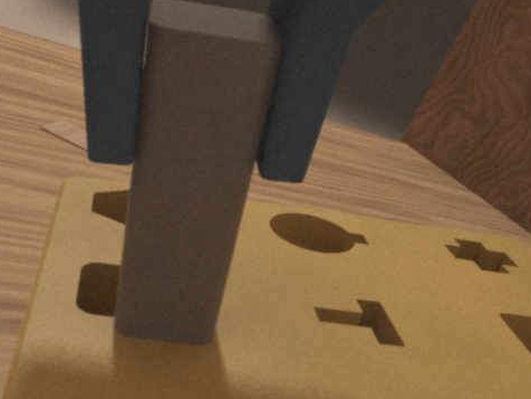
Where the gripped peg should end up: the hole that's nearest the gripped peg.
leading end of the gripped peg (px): (164, 310)
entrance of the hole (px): (128, 290)
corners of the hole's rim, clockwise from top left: (82, 260), (175, 272), (179, 324), (73, 312)
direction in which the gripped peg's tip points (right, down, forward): [-0.14, 0.80, 0.58]
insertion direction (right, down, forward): [-0.16, 0.83, 0.53]
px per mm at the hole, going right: 5.1
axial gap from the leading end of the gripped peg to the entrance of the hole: 0.9 mm
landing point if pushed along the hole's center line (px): (163, 314)
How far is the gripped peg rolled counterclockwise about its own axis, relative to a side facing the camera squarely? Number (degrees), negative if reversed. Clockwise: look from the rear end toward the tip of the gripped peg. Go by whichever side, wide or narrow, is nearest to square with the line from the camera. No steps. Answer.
5
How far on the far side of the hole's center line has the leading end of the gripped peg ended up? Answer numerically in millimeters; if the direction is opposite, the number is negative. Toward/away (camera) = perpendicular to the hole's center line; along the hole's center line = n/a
-6.1
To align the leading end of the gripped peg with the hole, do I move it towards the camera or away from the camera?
away
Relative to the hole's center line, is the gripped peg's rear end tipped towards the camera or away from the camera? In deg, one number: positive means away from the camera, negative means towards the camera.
-4
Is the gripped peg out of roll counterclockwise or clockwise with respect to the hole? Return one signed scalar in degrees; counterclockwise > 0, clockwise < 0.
-2
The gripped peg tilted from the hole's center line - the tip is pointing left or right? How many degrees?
1° right
